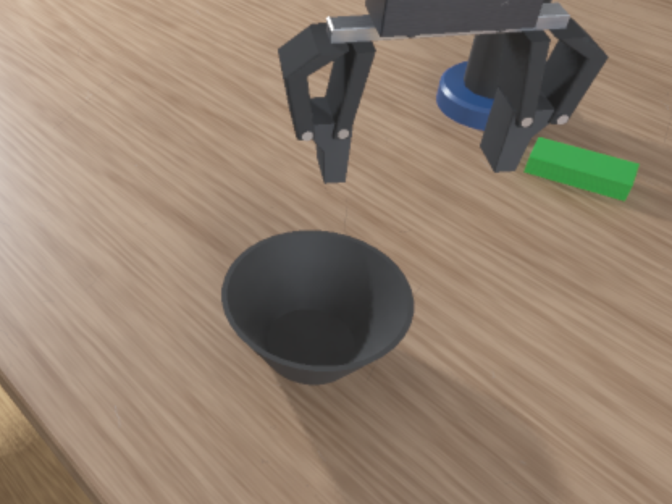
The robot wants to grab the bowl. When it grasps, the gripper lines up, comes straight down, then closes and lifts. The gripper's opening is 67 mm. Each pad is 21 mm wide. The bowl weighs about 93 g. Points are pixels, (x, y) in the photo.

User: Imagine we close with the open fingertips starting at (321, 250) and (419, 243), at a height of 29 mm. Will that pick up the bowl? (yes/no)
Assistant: no
